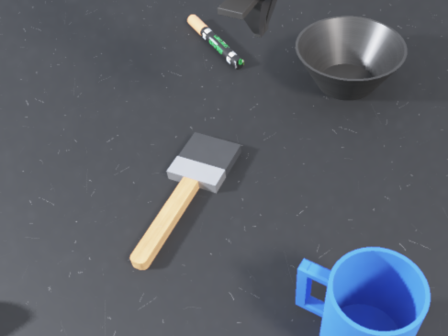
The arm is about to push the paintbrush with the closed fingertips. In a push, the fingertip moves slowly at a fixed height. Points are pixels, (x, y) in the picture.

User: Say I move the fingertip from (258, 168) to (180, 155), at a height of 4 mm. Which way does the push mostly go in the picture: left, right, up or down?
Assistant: left

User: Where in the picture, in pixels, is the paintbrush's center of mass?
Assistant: (191, 181)

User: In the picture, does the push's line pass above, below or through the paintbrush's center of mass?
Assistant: Above it

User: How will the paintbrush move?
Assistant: It slides, and turns counterclockwise by about 30° (seen from above).
